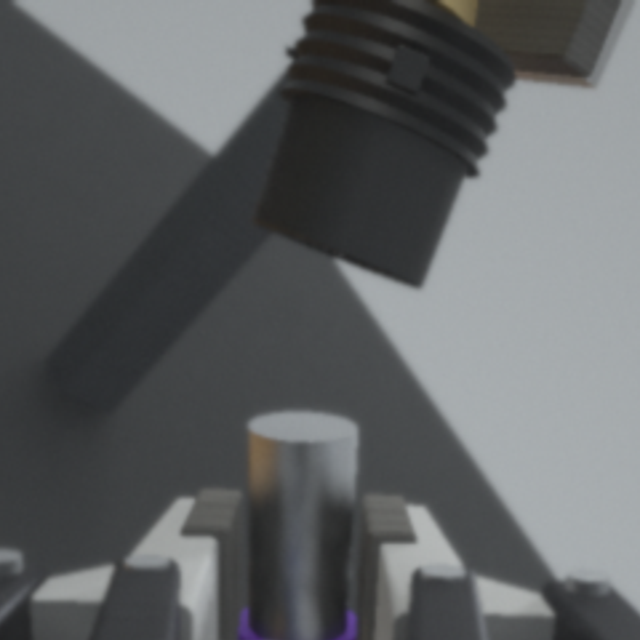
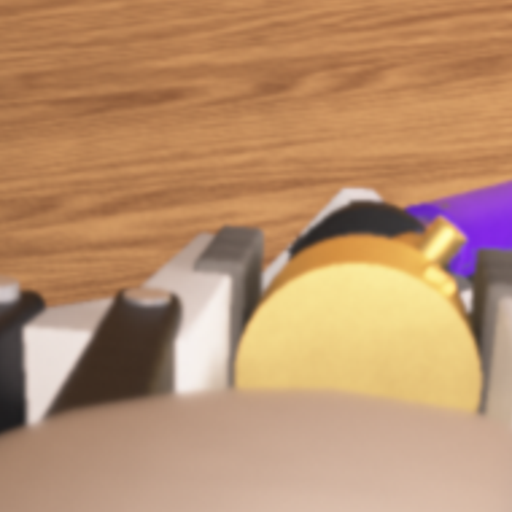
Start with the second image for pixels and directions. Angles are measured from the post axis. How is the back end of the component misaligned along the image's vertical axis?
Tilted down
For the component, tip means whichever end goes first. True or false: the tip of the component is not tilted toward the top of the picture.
False
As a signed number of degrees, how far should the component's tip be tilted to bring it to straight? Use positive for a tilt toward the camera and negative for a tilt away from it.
+16°
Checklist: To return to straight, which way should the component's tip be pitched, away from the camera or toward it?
The tip should be pitched 16° toward the camera.
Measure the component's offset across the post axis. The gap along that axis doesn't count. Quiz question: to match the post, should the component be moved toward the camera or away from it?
Away from it
